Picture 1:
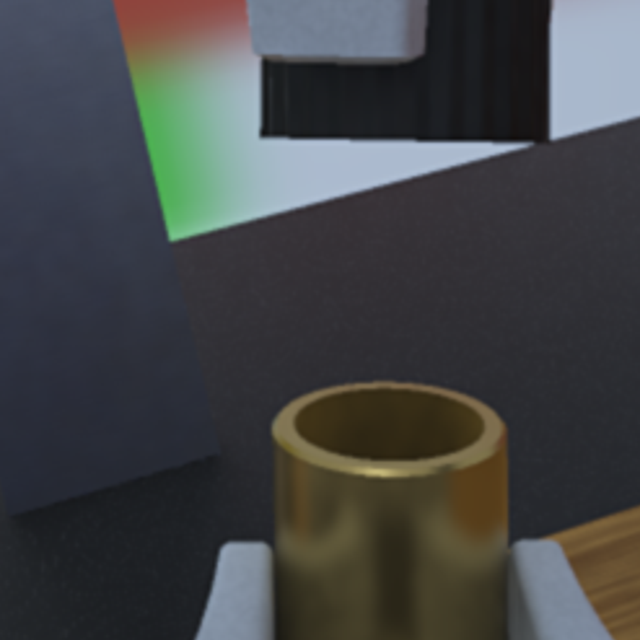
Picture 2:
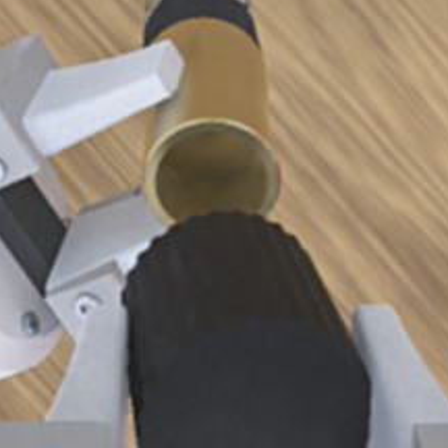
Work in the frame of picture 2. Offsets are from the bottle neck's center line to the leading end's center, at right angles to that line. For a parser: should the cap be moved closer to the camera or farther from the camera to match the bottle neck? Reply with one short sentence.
It should be moved closer to the camera.
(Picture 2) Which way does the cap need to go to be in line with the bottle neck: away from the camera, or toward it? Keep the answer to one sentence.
It needs to go toward the camera.
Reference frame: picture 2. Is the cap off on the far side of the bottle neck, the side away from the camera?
Yes
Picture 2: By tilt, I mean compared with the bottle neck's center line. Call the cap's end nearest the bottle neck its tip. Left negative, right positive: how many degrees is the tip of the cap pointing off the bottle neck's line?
-8°
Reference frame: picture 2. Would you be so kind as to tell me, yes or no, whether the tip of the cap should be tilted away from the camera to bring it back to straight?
No
